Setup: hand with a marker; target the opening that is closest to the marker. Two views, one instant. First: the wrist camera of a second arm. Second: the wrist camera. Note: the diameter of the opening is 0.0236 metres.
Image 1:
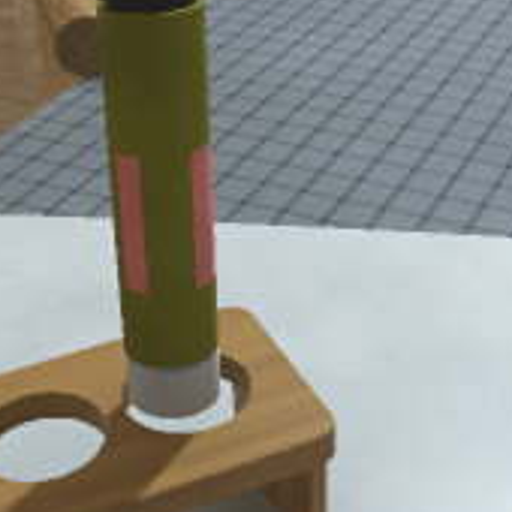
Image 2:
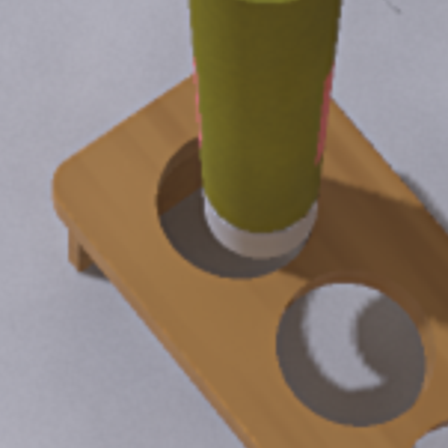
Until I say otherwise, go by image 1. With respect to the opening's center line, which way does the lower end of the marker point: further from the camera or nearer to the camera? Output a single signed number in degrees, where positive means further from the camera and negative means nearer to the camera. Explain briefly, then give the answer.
If it were straight, the marker would be seen about 51° from end-on
It's seen about 57° from end-on
Its tail end leans 57 - 51 = 6° further from the camera, so its lower end points nearer to the camera
Answer: -6
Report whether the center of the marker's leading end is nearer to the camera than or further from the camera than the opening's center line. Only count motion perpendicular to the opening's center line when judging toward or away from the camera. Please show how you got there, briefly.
Image 1: lower end at (174, 396), opening at (186, 389)
Image 2: lower end at (260, 207), opening at (236, 202)
Let g be the gap along the axis, d the offset away from image 1's camera, and s the offset to the right in image 1
s ≈ -2.2 mm
In image 1 it looks -1.0 mm out along the axis: 0.78 g + 0.63 d = -1.0
In image 2 it looks 0.3 mm out along the axis: 0.4 g - 0.55 d + 0.74 s = 0.3
Solving: g = 1.0 mm, d = -2.8 mm
Answer: nearer
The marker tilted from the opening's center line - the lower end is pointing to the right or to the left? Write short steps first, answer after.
Lower end at (174, 396)
50 mm back along its center line: (157, 127)
If it were straight, that would be at (144, 142)
The difference has a component of 14.5 px to the right
At about 6.49 px/mm, that's 14.5 / 6.49 = 2.2 mm
Its tail end leans asin(2.2 / 50) = 3° that way, so its lower end points to the left
Answer: left
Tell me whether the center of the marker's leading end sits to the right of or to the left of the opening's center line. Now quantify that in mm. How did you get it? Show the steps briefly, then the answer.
Lower end at (174, 396), opening at (186, 389)
Gap along the axis ≈ 1.0 mm
Pushed straight in, it lands at (175, 400)
Its miss has a component of 12.6 px to the left
Scale that way ≈ 5.62 px/mm
Offset = 12.6 / 5.62 = 2.2 mm
Answer: 2.2 mm left
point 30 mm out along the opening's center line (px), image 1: (170, 247)
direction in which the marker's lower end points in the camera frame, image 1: [0.04, 0.87, 0.49]
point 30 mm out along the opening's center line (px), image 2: (262, 110)
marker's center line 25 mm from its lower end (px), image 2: (262, 132)
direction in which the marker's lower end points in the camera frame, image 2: [-0.04, 0.27, 0.96]
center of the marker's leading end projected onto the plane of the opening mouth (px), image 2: (260, 210)
